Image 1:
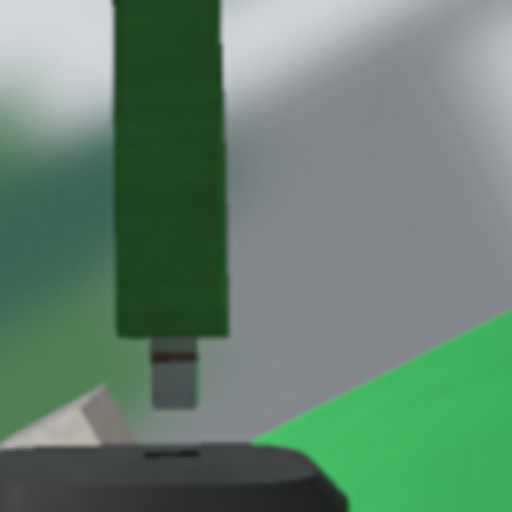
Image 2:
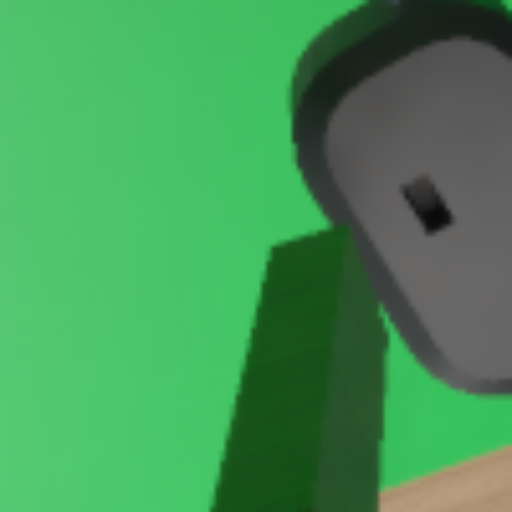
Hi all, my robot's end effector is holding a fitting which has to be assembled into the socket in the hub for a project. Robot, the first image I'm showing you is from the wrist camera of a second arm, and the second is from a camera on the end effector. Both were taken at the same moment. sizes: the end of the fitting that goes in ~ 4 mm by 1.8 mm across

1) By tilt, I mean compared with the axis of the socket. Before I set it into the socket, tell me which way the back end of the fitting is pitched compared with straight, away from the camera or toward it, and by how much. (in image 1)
Away from the camera by 6°
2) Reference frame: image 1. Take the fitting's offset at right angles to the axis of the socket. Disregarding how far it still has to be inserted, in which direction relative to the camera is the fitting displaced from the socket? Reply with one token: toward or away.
away
